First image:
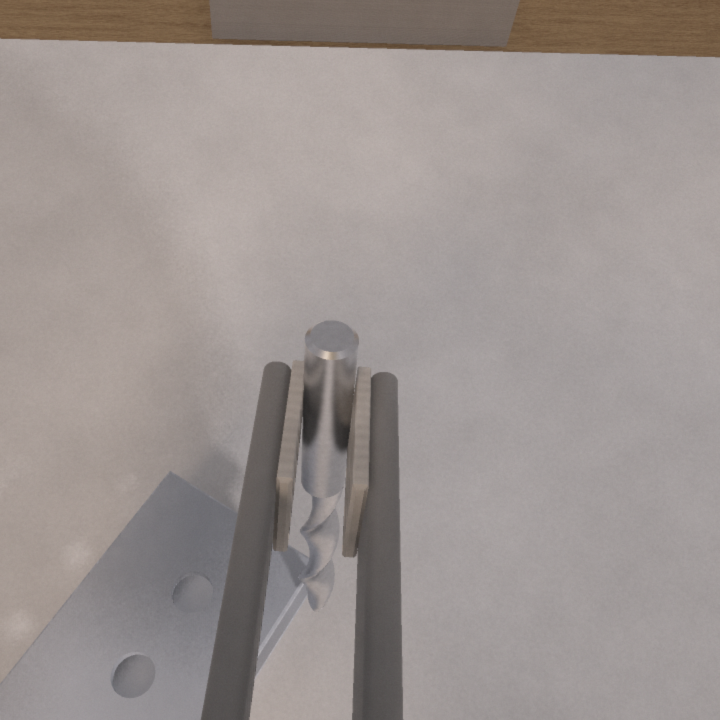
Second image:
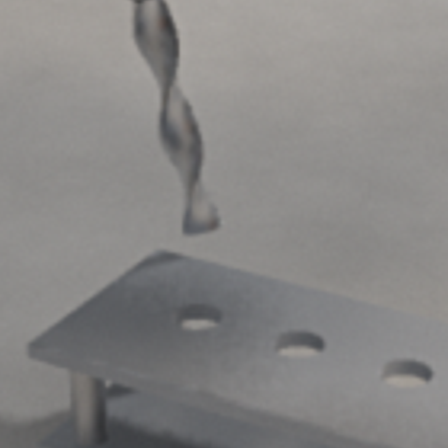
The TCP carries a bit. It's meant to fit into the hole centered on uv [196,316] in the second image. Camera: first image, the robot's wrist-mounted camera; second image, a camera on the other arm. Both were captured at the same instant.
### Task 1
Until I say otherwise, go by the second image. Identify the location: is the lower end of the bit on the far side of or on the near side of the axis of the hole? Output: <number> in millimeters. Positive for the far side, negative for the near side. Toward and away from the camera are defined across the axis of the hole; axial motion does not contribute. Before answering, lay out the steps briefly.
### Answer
The second image: leading end at x=202, y=229, hole at x=196, y=316
The first image: leading end at x=315, y=595, hole at x=192, y=591
Let g be the gap along the axis, d the offset away from the second image's camera, and s the offset to the right in the second image
s ≈ 1.2 mm
In the second image it looks 12.6 mm out along the axis: 0.88 g + 0.47 d = 12.6
In the first image it looks 19.0 mm across the axis (right is positive): 0.91 d - 0.41 s = 19.0
Solving: g = 2.9 mm, d = 21.4 mm
Answer: 21.4
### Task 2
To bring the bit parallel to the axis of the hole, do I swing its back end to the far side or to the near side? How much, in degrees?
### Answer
1° to the far side
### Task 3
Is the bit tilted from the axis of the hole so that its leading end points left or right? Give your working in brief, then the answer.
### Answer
Leading end at x=202, y=229
30 mm back along its center line: x=155, y=34
If it were straight, that would be at x=197, y=28
The difference has a component of 42.5 px left
At about 7.36 px/mm, that's 42.5 / 7.36 = 5.8 mm
Its back end leans asin(5.8 / 30) = 11° that way, so its leading end points right
Answer: right
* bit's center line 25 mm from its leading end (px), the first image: x=320, y=521
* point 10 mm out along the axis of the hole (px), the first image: x=186, y=576
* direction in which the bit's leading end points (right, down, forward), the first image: [-0.07, 0.67, 0.74]
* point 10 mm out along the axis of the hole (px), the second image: x=194, y=250
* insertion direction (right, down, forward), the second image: [-0.01, 0.82, 0.57]
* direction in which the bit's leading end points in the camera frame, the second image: [0.18, 0.79, 0.58]
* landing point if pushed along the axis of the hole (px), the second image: x=203, y=246
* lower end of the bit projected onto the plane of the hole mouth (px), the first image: x=314, y=599
